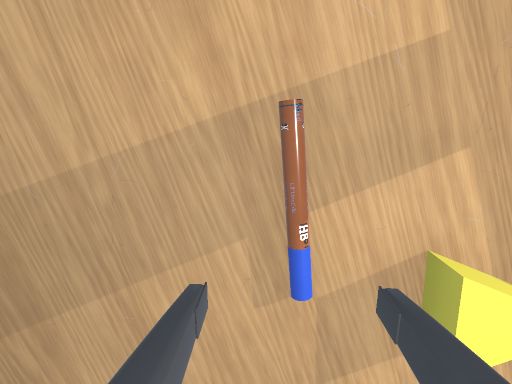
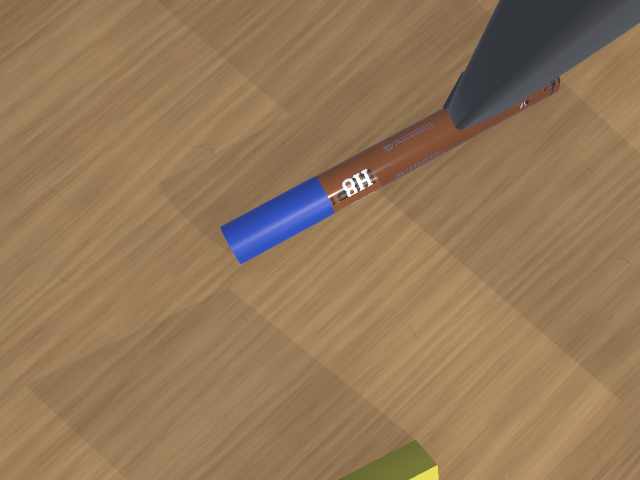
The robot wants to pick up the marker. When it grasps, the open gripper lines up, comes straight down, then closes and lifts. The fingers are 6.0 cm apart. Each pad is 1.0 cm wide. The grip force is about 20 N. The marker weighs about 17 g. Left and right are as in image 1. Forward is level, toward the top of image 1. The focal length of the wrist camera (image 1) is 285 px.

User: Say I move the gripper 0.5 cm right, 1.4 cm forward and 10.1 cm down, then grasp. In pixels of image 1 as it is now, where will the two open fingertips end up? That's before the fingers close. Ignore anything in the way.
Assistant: (242, 193) and (329, 194)

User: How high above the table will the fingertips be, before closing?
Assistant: 0.9 cm

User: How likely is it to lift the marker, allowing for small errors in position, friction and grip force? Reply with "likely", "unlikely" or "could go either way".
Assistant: could go either way

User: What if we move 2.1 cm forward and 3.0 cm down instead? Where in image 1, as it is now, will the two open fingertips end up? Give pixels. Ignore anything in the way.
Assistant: (219, 214) and (355, 216)

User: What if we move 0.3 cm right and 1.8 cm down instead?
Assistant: (224, 270) and (368, 273)

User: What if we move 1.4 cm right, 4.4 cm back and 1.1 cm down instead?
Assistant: (249, 373) and (391, 377)
